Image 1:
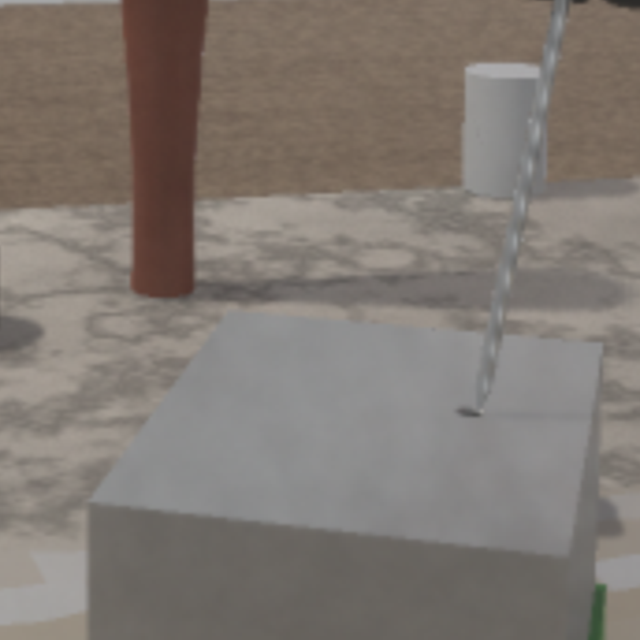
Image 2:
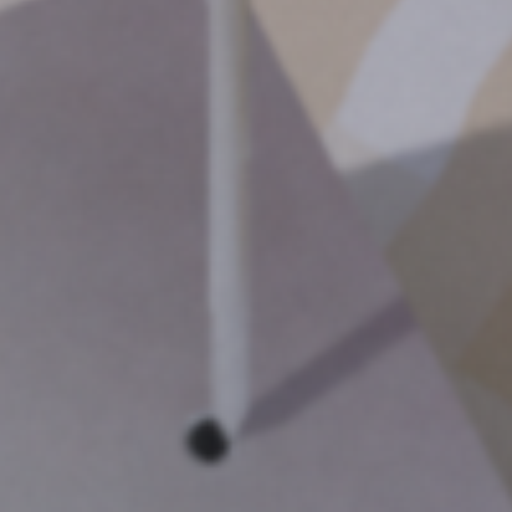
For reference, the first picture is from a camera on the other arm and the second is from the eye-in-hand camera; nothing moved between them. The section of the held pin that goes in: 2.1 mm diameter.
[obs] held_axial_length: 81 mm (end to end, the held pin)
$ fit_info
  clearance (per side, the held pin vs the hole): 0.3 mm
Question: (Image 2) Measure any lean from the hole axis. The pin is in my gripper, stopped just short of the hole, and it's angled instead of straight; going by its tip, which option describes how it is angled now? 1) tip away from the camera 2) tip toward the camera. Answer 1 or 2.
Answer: 2
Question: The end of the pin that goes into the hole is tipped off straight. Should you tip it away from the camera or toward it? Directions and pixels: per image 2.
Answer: away
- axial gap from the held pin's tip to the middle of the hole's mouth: 0.2 mm
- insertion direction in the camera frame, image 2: [-0.02, 0.26, 0.97]
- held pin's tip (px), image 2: [229, 439]
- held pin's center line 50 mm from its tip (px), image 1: [559, 16]
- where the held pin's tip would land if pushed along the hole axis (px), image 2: [229, 440]
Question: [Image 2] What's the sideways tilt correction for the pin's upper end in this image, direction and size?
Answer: Right, 2°
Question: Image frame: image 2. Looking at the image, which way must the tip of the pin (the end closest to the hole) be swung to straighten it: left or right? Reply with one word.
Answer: left
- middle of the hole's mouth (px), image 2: [210, 437]
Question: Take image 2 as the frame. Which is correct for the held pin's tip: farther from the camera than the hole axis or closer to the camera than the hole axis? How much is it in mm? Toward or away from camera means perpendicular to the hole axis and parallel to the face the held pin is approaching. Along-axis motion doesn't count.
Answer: closer, 0.1 mm
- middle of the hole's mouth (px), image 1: [470, 411]
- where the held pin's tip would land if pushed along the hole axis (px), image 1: [477, 414]
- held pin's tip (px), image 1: [478, 412]
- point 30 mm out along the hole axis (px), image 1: [477, 172]
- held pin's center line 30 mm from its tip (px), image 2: [229, 49]
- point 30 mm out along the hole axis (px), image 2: [220, 239]
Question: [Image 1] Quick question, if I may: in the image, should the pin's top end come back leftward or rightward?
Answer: It should come back 10° leftward.
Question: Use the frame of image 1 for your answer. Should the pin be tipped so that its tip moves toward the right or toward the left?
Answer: Its tip should move toward the right.
